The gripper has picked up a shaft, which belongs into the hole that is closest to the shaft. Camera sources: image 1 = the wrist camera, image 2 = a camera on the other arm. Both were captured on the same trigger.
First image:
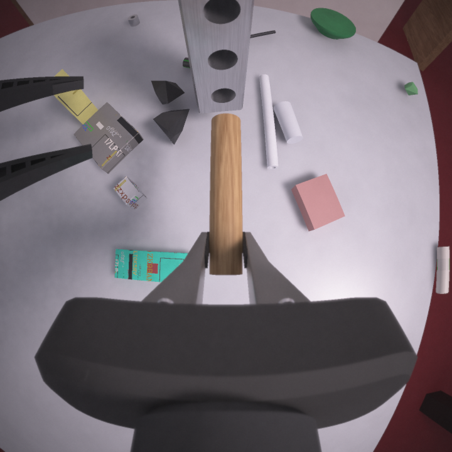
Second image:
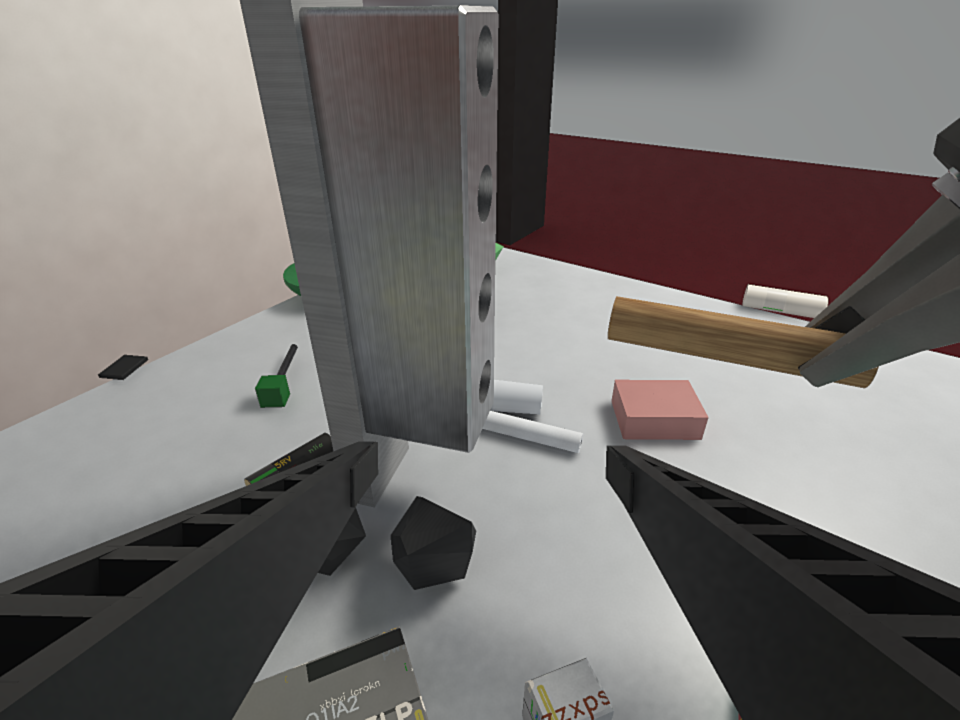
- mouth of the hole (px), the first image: (222, 60)
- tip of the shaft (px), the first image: (225, 121)
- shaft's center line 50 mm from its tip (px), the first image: (225, 202)
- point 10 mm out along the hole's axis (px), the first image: (224, 69)
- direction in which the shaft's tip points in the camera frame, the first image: [0.00, -0.99, 0.12]
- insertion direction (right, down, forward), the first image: [-0.11, -0.99, 0.12]
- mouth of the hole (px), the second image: (485, 298)
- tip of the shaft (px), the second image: (612, 317)
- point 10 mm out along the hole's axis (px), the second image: (508, 300)
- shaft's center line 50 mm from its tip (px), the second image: (749, 342)
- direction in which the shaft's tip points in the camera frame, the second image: [-0.93, -0.20, 0.32]
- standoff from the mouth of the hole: 53 mm
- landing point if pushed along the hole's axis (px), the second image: (483, 301)
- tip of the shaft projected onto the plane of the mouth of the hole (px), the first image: (217, 60)

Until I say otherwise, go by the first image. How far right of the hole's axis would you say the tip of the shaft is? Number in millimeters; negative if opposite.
-4

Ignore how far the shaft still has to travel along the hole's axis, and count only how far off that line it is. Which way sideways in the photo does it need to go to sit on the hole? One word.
right

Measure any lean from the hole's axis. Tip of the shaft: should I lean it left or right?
Left.

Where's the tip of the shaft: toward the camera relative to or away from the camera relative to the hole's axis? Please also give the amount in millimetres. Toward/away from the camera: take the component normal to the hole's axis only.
0 mm
